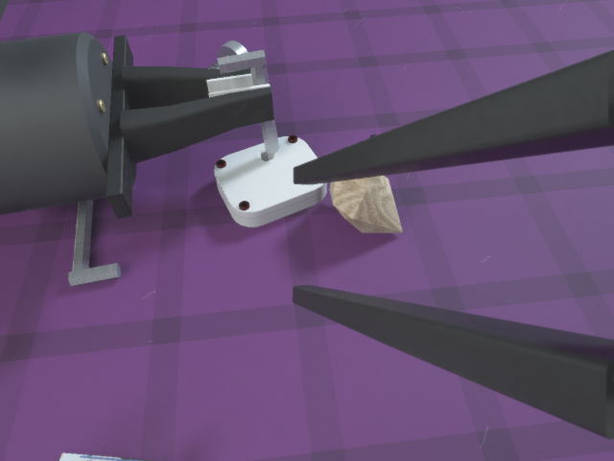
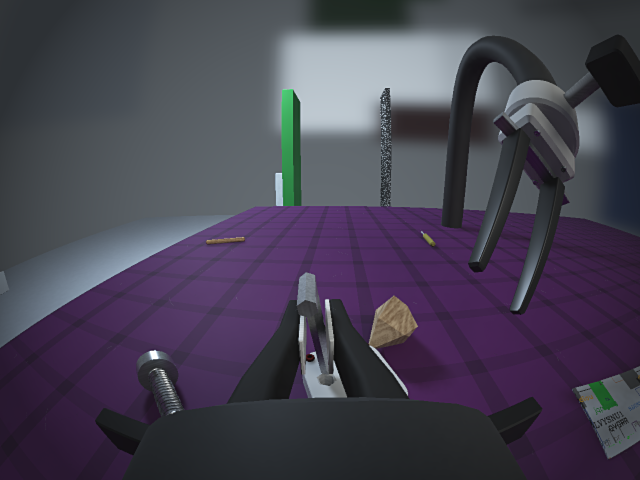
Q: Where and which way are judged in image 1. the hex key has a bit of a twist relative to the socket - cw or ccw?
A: cw

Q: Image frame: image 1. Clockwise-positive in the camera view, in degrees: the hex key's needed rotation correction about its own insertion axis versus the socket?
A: -14°

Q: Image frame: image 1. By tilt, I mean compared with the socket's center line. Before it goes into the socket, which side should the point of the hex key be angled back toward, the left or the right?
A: It should be angled back toward the left.

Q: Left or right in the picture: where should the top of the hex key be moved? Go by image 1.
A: Right

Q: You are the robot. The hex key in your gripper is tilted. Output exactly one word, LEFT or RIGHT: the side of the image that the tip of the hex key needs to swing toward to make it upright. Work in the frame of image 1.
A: LEFT

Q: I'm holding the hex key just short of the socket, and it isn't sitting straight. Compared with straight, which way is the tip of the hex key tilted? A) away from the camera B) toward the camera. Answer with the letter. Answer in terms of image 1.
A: B

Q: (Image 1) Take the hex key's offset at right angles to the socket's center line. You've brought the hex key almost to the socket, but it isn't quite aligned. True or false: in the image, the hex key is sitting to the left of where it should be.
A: False

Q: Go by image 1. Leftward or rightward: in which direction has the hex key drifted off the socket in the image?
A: Rightward

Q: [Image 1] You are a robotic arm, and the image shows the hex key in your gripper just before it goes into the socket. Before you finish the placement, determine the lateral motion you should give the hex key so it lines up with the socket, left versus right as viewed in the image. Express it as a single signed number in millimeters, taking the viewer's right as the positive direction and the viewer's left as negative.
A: -3 mm
